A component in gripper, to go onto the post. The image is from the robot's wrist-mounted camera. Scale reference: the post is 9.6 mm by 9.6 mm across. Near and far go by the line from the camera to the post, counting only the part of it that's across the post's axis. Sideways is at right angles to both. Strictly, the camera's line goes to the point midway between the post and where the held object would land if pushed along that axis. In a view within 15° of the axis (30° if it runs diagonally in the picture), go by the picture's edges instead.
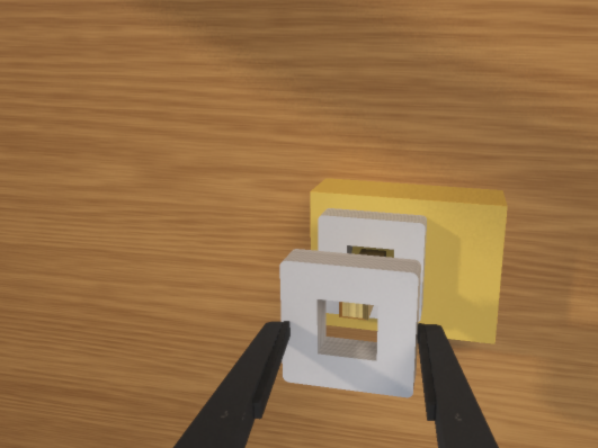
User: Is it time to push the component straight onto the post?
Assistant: Yes. It's lined up and straight, so push it straight on.
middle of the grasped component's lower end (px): [354, 313]
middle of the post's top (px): [352, 307]
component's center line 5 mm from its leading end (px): [350, 322]
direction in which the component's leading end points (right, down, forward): [0.14, -0.22, 0.97]
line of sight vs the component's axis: 33°

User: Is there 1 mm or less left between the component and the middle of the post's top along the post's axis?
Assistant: no
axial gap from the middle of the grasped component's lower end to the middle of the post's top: 0.36 cm
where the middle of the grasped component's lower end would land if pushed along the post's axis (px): [356, 307]
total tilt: 0°
